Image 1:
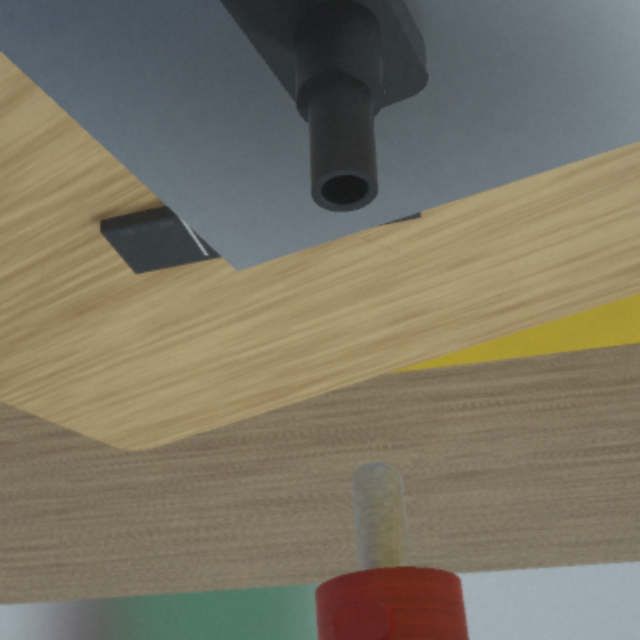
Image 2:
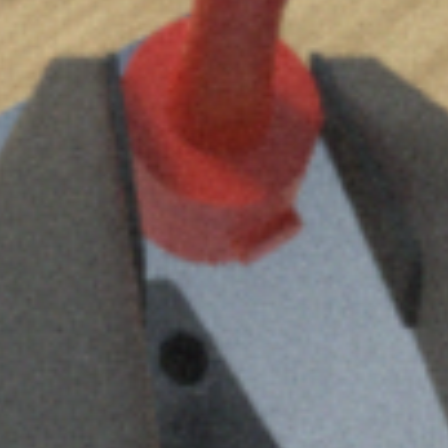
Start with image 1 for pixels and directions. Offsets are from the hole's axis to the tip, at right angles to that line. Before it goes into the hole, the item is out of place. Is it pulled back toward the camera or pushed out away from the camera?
Pushed out
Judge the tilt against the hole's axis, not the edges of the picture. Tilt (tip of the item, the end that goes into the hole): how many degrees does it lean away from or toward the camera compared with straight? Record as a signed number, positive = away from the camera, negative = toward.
3.0°
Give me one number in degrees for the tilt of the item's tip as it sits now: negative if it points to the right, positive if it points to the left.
+2.2°
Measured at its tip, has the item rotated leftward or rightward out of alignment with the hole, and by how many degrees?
Leftward, 2.2°
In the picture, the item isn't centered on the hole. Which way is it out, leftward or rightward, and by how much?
Rightward, 2 mm
